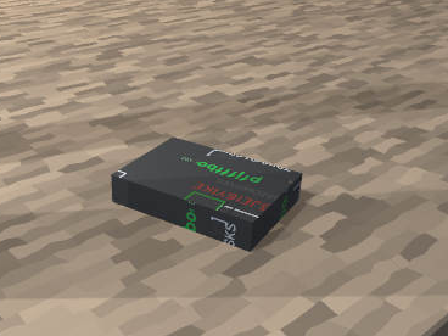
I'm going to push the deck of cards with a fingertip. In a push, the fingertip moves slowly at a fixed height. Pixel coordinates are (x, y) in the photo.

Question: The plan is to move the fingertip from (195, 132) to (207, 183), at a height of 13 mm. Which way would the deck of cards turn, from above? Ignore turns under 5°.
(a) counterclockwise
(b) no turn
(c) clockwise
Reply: a
